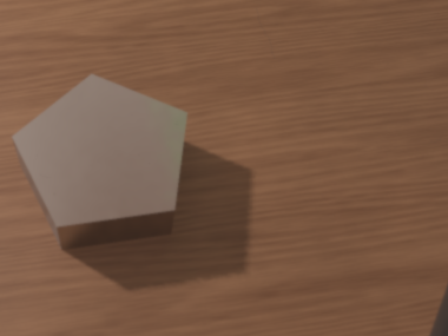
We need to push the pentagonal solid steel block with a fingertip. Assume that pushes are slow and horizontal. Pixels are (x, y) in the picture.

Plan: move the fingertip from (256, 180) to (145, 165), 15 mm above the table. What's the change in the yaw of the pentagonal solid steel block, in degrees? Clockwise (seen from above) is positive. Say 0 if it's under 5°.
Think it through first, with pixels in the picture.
In the picture, it goes mostly left.
The center of mass is at (105, 162). Projected to the push's height, it's at (104, 157).
The push's line passes through the center of mass.
Pushing left, through the center of mass, slides it with almost no turn.
Answer: 0
